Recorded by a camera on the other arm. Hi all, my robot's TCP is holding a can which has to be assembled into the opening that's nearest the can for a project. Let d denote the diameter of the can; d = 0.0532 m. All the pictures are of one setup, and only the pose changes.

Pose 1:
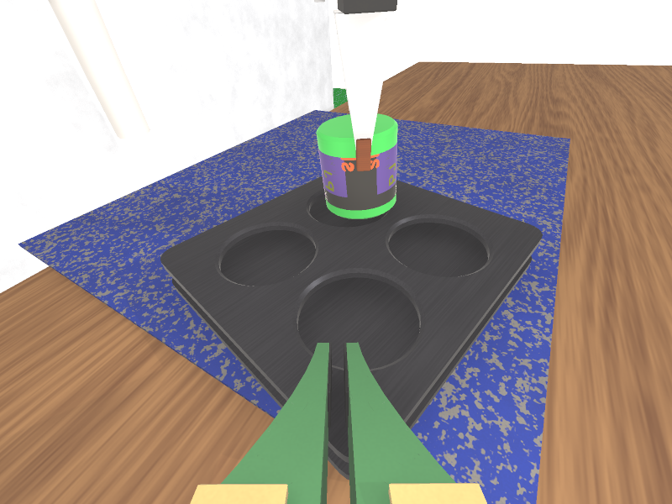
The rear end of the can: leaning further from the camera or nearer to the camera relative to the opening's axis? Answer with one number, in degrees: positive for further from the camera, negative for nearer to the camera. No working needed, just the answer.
-0.5
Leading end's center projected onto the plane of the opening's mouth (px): (360, 204)
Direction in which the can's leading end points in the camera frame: [0.10, 0.77, 0.63]

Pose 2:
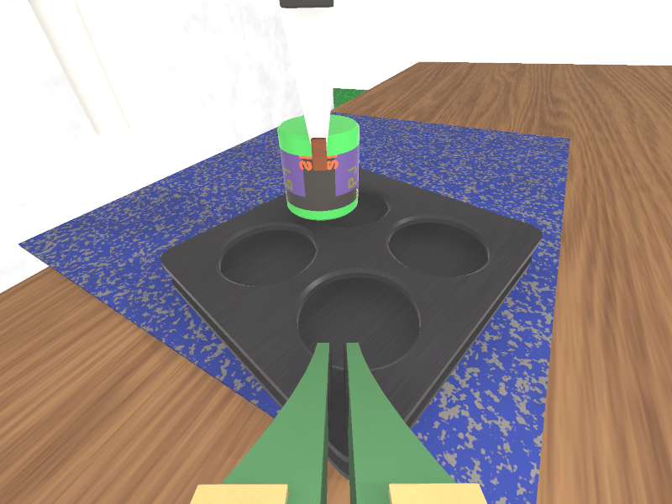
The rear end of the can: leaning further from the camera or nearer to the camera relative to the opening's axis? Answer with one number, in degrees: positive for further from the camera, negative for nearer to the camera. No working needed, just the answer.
0.9
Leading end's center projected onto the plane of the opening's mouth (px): (323, 207)
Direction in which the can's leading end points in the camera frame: [0.02, 0.79, 0.62]

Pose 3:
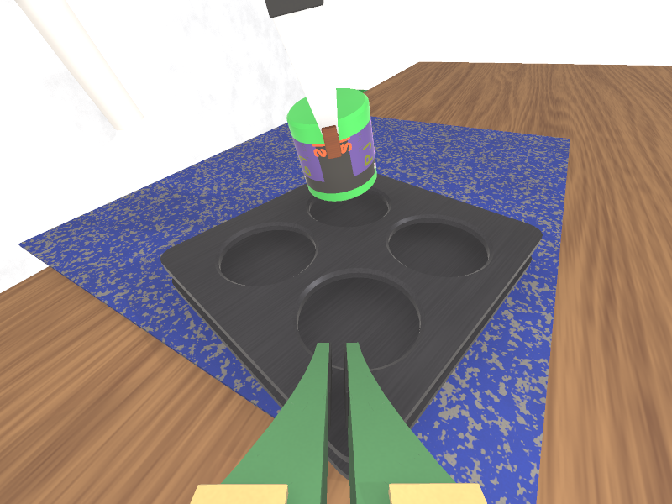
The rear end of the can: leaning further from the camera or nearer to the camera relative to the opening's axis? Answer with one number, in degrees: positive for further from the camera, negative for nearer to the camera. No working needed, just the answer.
-9.2
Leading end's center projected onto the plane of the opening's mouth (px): (343, 198)
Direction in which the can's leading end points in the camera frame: [0.19, 0.65, 0.73]

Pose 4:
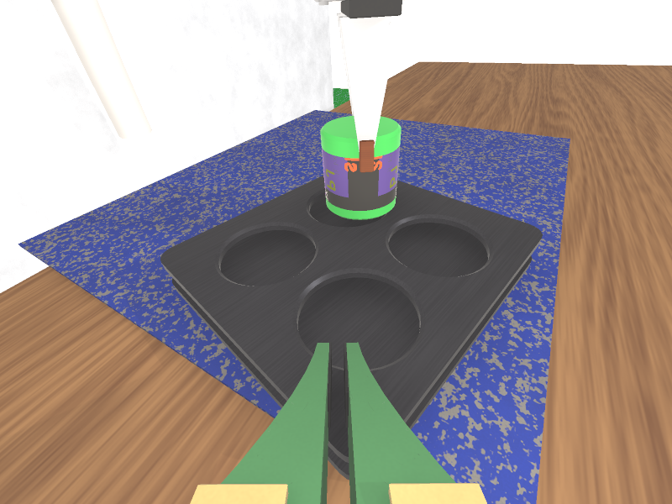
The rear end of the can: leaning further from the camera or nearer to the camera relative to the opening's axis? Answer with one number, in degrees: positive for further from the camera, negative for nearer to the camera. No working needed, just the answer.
0.0
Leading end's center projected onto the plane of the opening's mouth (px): (360, 203)
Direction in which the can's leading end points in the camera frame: [0.05, 0.78, 0.63]

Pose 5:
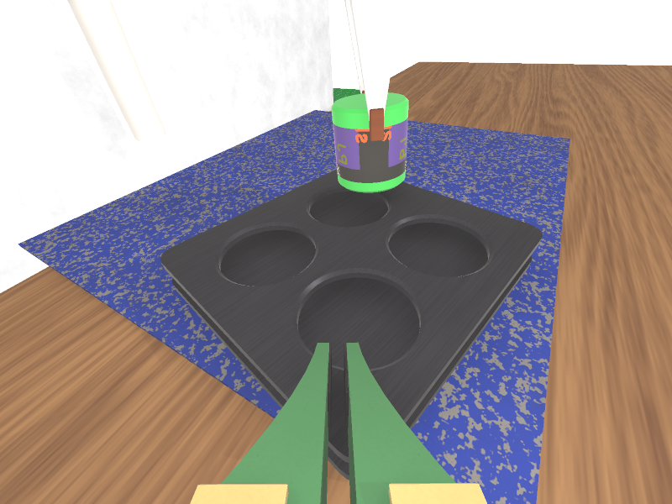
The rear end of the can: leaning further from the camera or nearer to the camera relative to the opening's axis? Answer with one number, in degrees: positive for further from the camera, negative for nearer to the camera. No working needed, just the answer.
1.4
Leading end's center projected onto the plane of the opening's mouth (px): (370, 191)
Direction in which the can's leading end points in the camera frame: [0.09, 0.79, 0.61]

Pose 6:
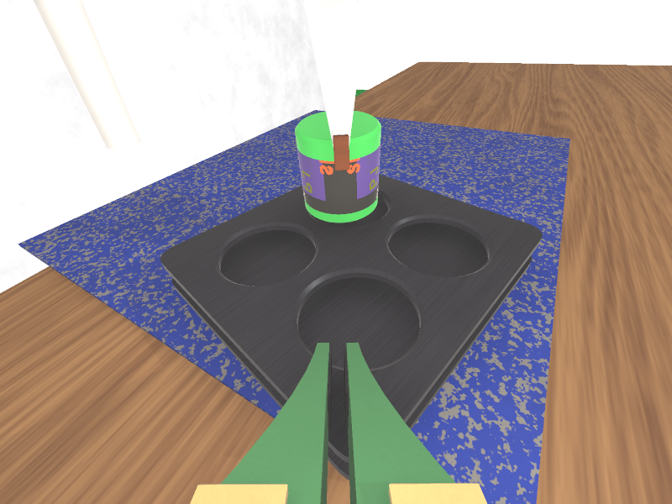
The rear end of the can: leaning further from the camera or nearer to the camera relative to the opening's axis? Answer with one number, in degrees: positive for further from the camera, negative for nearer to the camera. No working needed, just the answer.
-4.0
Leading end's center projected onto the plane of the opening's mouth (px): (341, 210)
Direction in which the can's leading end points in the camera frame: [0.05, 0.73, 0.68]

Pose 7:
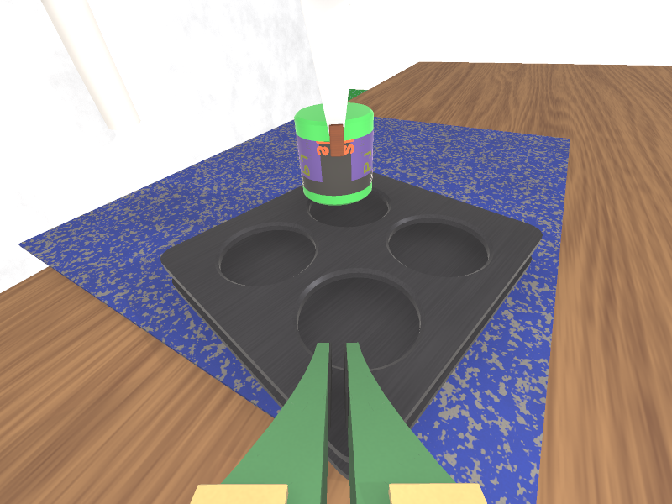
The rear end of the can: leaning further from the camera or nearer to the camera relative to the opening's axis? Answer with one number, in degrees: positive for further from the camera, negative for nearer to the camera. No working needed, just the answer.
0.9
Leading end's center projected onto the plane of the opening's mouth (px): (338, 199)
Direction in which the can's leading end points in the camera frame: [0.05, 0.79, 0.62]

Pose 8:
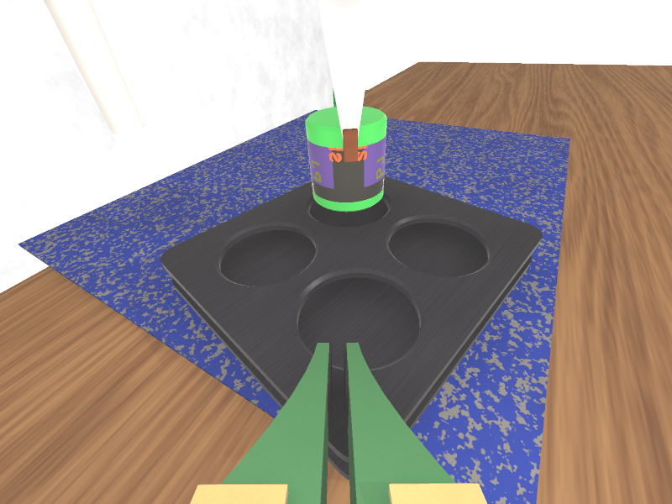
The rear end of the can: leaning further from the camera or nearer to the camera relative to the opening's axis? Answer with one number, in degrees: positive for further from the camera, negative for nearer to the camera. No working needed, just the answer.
0.0
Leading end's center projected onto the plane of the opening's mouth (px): (348, 203)
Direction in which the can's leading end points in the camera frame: [0.05, 0.78, 0.63]
